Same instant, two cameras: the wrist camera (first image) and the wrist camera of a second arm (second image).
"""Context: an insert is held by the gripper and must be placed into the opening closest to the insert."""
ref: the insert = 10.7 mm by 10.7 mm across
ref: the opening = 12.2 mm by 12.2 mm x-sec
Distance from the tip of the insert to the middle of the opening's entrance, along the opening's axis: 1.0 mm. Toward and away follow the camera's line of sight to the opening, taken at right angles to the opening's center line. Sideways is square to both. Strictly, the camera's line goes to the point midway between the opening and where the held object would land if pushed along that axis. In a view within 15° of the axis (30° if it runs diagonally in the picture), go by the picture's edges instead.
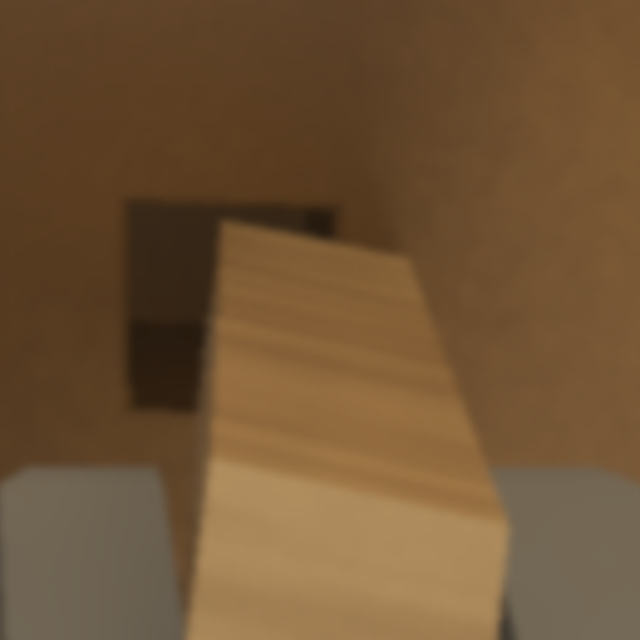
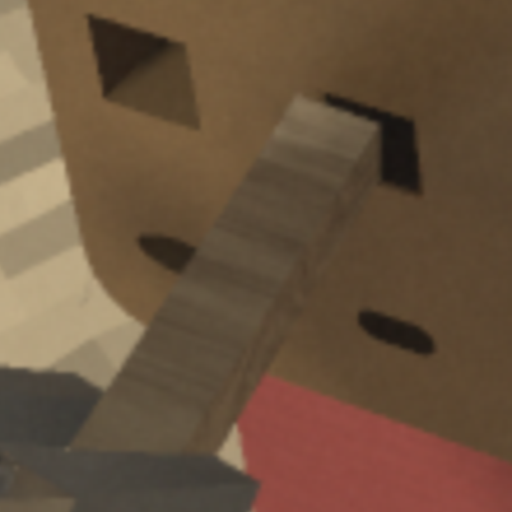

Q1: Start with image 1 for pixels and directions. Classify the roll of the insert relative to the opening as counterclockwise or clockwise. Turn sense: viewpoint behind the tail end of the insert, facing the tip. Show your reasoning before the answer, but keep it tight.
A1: Across its tip, its midline runs from [210, 312] to [396, 352]
Matched to the opening, that would run from [210, 326] to [397, 338]
So it's rolled about 8° clockwise
Final answer: Clockwise

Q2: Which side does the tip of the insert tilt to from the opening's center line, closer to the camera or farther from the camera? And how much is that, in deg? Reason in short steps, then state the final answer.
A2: If it were straight, the insert would be seen about 16° from end-on
It's seen about 11° from end-on
Its tail end leans 16 - 11 = 5° closer to the camera, so its tip points farther from the camera
Final answer: 5 degrees farther

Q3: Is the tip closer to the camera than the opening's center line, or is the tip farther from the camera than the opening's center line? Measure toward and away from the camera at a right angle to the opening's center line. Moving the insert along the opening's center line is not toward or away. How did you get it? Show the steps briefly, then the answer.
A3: Image 1: tip at [302, 332], opening at [232, 312]
Image 2: tip at [338, 137], opening at [372, 145]
Let g be the gap along the axis, d the offset away from image 1's camera, and s the offset to the right in image 1
s ≈ 3.6 mm
In image 1 it looks 1.8 mm out along the axis: 0.27 g + 0.96 d - 0.04 s = 1.8
In image 2 it looks 1.7 mm out along the axis: 0.82 g - 0.39 d + 0.42 s = 1.7
Solving: g = 1.1 mm, d = 1.7 mm
Final answer: Farther

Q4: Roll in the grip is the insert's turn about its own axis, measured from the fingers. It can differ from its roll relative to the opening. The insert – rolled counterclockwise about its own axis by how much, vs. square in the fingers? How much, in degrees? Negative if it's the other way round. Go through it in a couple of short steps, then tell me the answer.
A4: Across its tip, its midline runs from [210, 312] to [396, 352]
Square in the fingers, that would run from [210, 328] to [397, 336]
So it's rolled about 9° clockwise
Final answer: -9

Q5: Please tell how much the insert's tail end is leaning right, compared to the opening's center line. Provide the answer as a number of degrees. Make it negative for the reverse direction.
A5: -3

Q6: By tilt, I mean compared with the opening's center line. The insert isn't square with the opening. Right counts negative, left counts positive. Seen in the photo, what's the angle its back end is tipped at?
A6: 3°
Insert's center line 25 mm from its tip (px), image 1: [314, 431]
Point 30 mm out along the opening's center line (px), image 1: [276, 487]
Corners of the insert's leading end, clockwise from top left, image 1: [222, 221], [407, 258], [385, 446], [198, 405]
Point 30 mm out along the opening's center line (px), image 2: [228, 330]
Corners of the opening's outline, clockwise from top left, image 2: [323, 94], [412, 122], [420, 196], [333, 168]
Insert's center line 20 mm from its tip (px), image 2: [256, 270]
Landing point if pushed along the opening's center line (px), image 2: [343, 132]
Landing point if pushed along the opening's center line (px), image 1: [301, 327]
